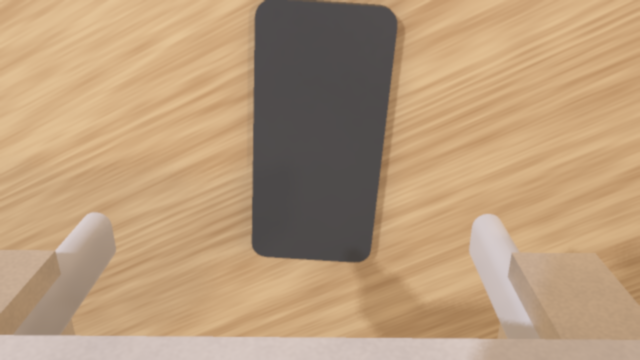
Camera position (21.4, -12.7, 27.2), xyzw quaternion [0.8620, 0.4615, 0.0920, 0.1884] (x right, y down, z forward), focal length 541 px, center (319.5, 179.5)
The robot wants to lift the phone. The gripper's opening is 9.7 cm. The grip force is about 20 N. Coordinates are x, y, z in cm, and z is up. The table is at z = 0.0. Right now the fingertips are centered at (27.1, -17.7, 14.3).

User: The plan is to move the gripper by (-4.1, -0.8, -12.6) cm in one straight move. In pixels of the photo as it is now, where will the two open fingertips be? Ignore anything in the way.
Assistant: (140, 42) and (349, 42)

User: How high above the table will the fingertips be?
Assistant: 1.8 cm

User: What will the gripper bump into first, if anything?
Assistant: Nothing
